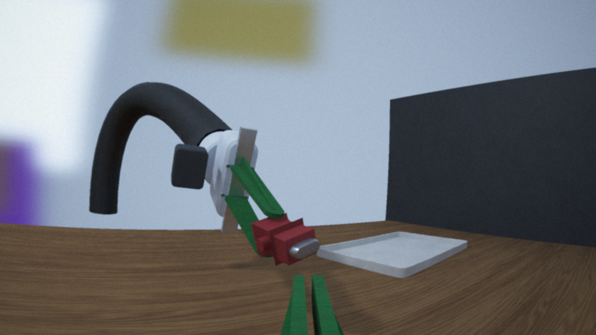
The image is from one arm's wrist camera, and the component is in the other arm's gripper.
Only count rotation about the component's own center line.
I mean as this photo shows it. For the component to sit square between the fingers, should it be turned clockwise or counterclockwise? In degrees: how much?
Clockwise, 17°
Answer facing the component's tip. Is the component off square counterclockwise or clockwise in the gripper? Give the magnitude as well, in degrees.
Counterclockwise, 17°
